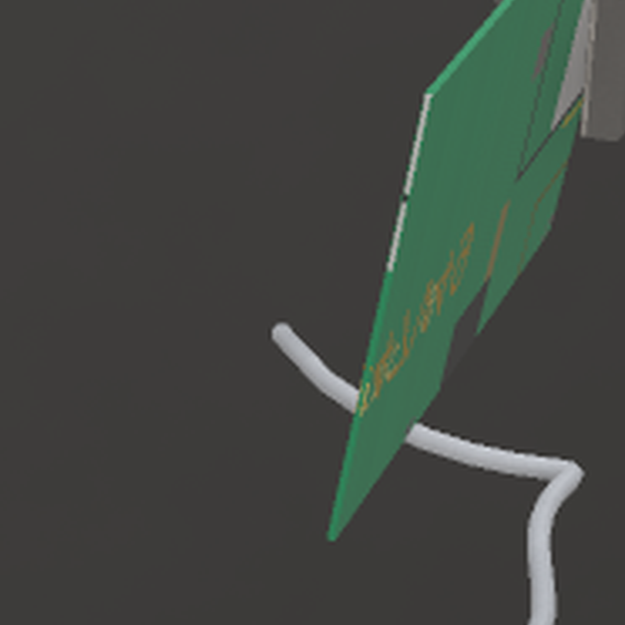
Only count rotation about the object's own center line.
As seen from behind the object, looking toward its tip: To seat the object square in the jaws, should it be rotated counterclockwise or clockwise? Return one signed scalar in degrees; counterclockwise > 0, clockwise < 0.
-8
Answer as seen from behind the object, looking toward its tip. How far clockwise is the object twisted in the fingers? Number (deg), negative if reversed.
-8
